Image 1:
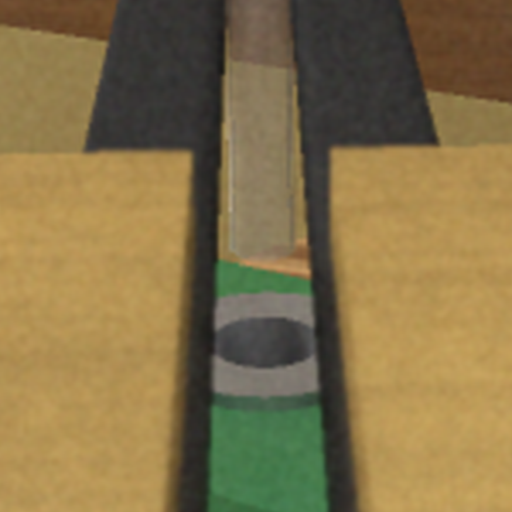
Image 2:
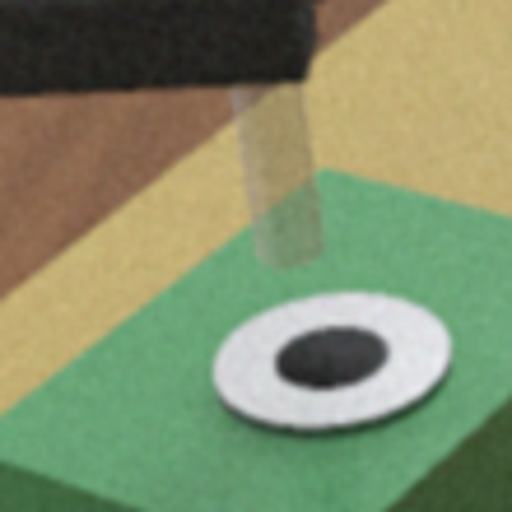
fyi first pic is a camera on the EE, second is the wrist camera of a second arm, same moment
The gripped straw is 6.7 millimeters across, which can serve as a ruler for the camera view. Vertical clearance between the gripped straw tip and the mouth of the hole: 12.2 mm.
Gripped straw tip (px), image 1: x=263, y=247
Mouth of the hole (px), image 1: x=265, y=341
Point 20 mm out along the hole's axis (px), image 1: x=262, y=167
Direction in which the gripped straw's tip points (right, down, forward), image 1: [0.02, 0.95, 0.32]
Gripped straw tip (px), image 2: x=291, y=251
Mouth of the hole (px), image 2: x=331, y=357
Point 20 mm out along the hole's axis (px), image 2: x=307, y=178
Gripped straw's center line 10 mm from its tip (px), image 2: x=277, y=158
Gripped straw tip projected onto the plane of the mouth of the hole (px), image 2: x=306, y=358
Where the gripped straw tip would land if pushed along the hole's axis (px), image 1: x=264, y=352
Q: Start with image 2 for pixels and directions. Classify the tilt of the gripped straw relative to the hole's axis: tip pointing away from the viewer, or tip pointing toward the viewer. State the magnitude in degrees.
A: 0°
